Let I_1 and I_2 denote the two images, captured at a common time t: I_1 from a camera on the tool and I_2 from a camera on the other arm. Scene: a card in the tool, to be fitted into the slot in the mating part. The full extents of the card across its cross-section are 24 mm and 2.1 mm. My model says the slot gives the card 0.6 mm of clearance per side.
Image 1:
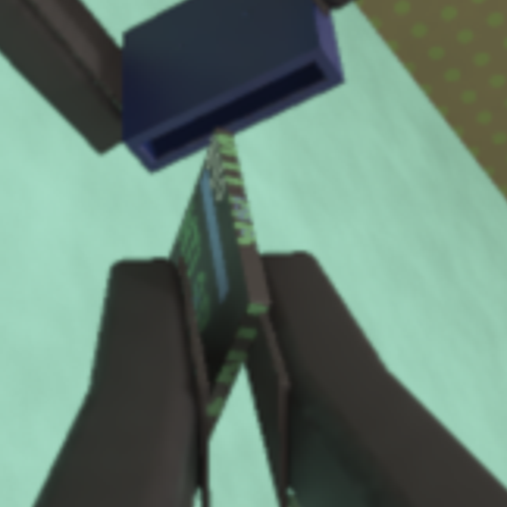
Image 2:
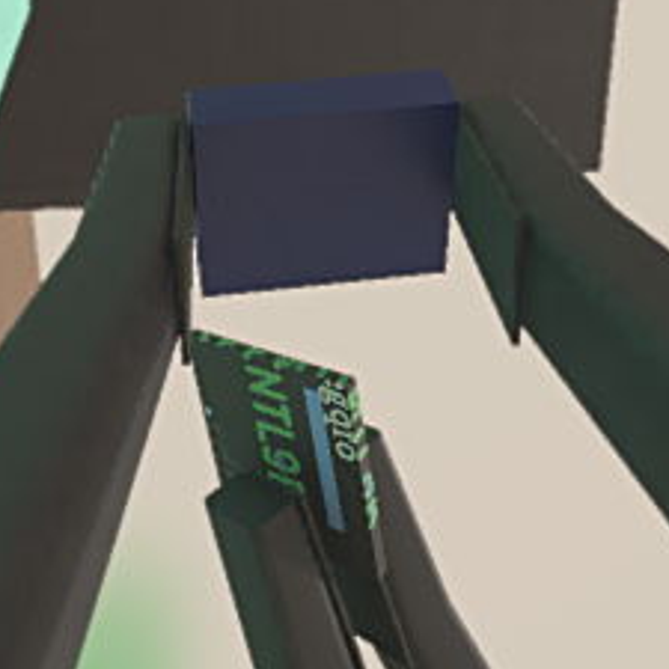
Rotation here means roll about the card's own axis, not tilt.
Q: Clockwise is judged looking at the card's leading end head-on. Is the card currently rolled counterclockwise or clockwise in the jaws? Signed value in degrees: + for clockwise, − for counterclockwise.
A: -18
